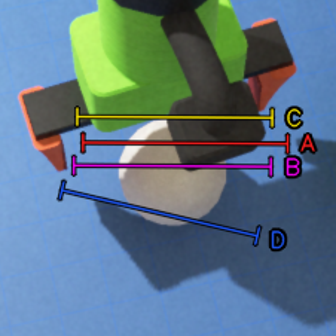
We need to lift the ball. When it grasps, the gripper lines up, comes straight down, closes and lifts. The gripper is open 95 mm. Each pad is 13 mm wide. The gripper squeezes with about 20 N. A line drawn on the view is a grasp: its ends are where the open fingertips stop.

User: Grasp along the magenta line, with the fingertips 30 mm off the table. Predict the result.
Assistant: It's held firmly, and lifts cleanly.
